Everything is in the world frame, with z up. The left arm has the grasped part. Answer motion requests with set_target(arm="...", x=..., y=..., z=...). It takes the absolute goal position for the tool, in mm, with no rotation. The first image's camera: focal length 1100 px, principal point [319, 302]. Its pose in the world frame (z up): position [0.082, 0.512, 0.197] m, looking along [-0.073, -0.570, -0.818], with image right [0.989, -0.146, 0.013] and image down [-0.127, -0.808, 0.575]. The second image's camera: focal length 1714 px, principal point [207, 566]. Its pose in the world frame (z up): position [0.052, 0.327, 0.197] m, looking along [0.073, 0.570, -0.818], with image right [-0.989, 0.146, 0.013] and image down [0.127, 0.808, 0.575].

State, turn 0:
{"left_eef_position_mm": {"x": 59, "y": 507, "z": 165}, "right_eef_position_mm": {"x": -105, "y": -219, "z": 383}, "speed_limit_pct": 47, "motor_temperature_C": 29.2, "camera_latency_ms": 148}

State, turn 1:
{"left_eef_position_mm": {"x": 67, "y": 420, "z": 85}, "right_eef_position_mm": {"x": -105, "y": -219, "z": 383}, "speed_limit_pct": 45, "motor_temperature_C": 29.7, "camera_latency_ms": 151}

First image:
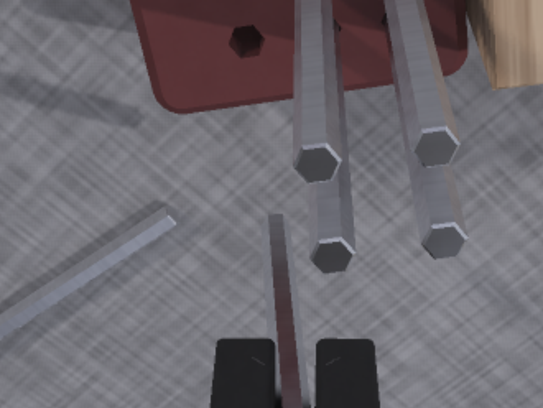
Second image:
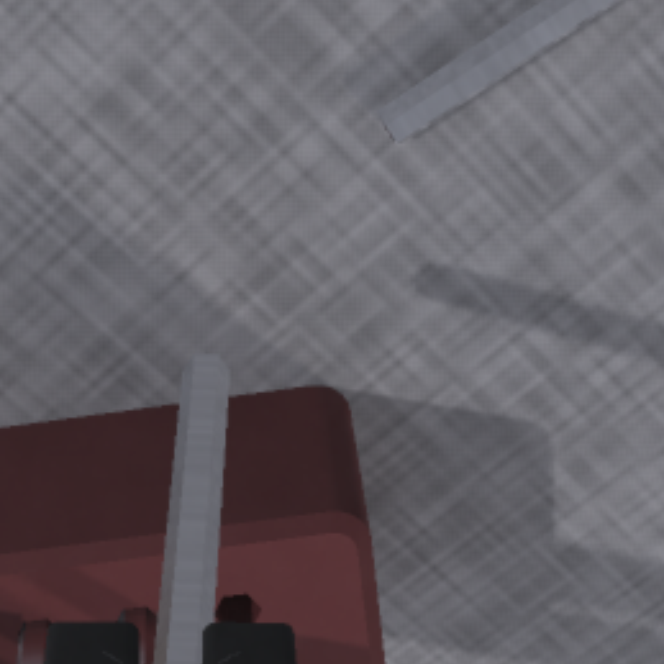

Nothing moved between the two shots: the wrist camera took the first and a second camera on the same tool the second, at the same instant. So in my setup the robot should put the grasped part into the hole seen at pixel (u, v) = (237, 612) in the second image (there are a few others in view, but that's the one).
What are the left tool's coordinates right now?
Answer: {"x": 67, "y": 420, "z": 85}
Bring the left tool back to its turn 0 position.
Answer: set_target(arm="left", x=59, y=507, z=165)
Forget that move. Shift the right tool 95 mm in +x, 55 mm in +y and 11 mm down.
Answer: set_target(arm="right", x=-10, y=-164, z=372)
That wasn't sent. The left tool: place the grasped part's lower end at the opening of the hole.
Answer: set_target(arm="left", x=68, y=453, z=85)
